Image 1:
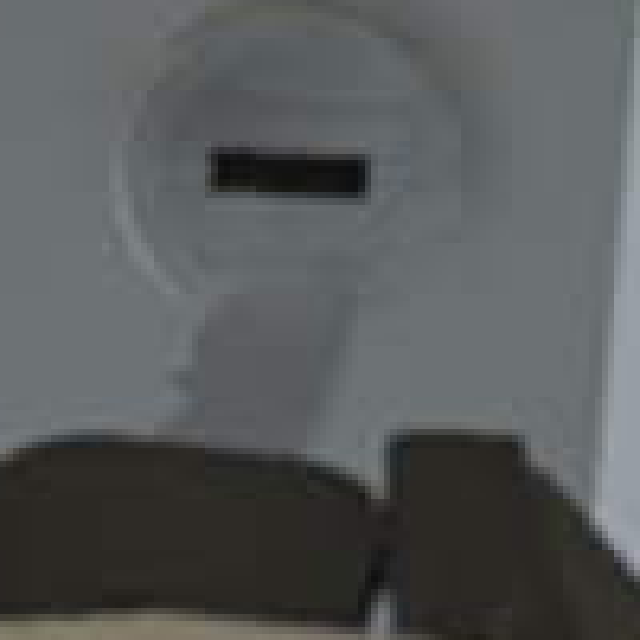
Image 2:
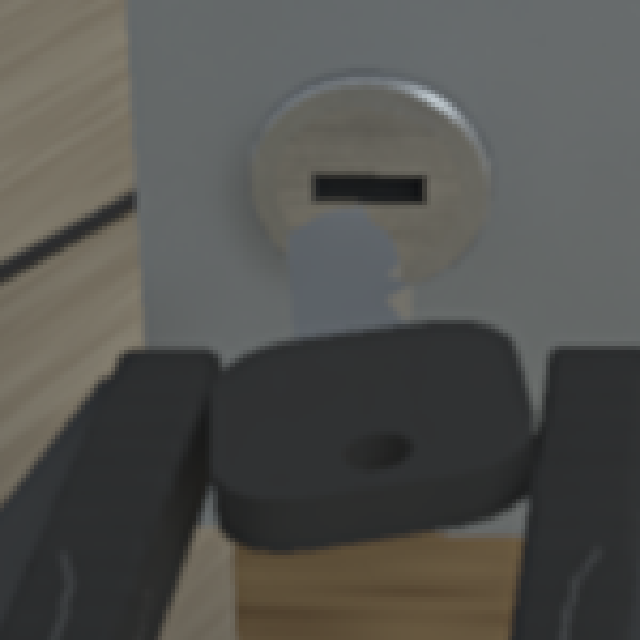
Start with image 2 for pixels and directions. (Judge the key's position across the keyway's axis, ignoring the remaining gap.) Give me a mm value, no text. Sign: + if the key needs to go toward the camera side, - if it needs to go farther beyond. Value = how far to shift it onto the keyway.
-2.9
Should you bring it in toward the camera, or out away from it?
Out away from it
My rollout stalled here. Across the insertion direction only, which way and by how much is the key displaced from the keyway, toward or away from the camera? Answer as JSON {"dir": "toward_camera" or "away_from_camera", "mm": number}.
{"dir": "toward_camera", "mm": 2.9}
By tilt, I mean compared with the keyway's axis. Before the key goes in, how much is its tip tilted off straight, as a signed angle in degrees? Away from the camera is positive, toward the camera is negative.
+13°
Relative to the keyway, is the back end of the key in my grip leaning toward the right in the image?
Yes
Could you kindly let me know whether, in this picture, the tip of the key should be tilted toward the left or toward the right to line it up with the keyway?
The tip should be tilted toward the right.
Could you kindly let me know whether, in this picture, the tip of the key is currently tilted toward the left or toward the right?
The tip is tilted toward the left.
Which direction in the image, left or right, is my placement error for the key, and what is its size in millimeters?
Left, 0.9 mm
